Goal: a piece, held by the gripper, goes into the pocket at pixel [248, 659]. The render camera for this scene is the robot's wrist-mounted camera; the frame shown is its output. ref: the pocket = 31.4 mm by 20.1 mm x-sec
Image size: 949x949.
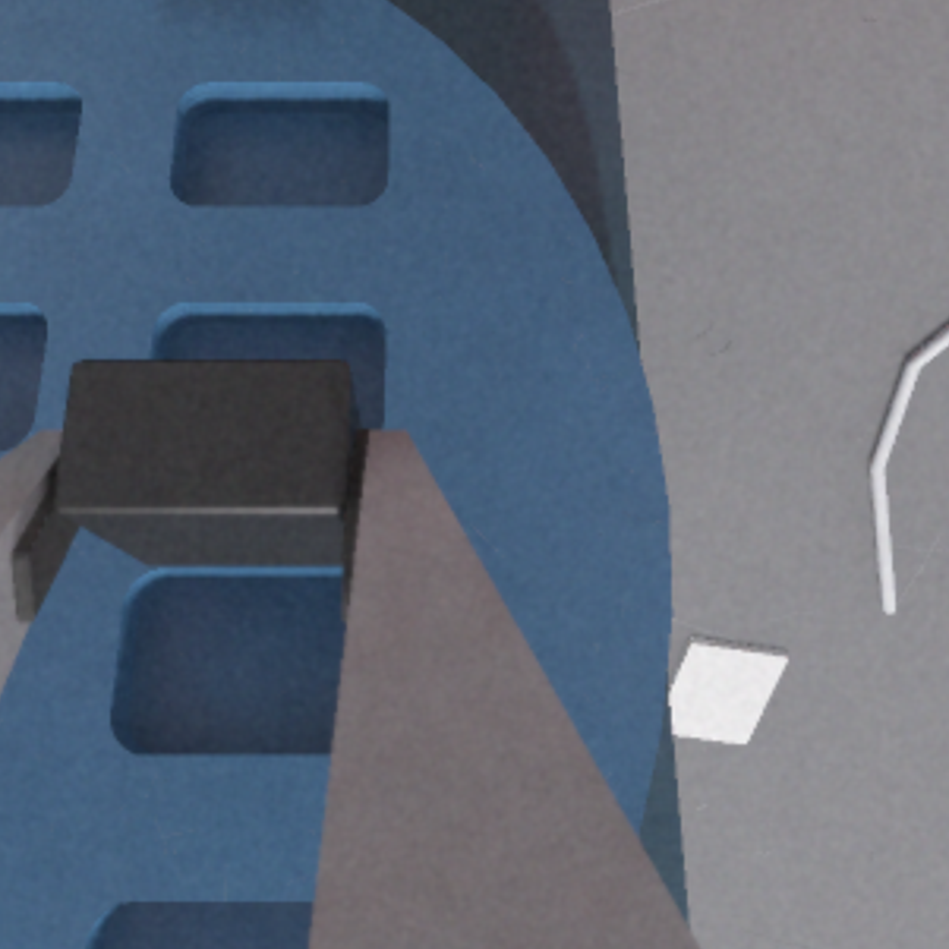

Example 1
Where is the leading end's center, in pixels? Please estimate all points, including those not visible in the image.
(258, 505)

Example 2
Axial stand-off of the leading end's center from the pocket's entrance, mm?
Can't tell exactly from nearly end-on: roughly 7 to 24 mm. A side view would help.

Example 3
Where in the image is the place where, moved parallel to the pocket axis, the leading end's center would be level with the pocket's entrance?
(277, 531)

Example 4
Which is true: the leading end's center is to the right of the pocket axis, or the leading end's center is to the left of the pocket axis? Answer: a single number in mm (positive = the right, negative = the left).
2.6

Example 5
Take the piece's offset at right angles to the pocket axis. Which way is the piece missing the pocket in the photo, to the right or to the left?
It's missing it to the right.

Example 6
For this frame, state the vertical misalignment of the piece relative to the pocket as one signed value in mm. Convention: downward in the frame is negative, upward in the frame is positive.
+14.4 mm

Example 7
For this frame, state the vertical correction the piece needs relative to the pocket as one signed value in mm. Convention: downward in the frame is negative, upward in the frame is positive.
-14.4 mm

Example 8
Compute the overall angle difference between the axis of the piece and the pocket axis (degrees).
0°
